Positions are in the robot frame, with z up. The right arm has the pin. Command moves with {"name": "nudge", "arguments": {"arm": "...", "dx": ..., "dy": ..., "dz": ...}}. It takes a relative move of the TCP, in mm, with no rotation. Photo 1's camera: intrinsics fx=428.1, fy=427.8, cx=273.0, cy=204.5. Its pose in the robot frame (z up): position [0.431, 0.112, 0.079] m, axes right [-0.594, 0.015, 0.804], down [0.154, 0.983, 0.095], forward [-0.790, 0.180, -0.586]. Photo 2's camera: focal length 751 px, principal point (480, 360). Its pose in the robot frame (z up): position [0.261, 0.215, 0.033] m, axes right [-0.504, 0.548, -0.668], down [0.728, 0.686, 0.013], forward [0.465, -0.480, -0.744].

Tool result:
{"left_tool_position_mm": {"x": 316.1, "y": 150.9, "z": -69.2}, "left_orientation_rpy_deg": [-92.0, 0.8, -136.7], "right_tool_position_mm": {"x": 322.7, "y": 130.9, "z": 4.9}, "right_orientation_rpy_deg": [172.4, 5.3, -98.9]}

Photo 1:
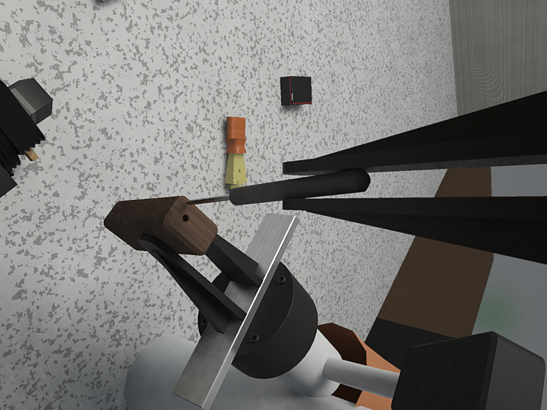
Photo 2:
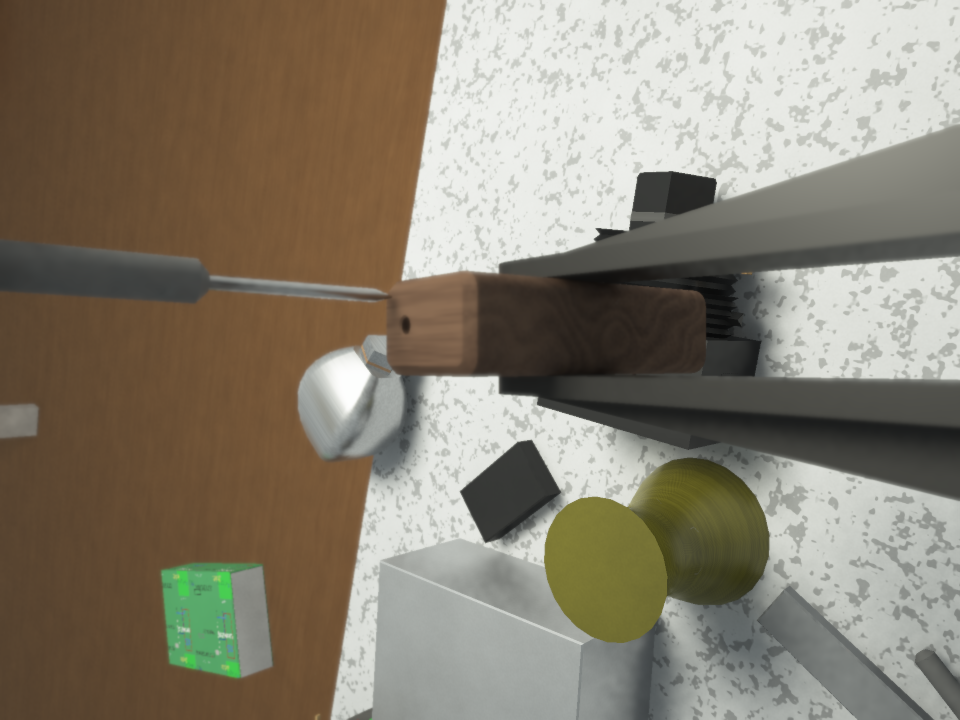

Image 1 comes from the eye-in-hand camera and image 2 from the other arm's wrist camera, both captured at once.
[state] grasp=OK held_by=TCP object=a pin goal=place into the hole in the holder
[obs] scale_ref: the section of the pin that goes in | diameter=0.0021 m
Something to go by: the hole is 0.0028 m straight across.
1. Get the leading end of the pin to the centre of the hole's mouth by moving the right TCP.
{"name": "nudge", "arguments": {"arm": "right", "dx": 1.0, "dy": 6.0, "dz": 0.6}}
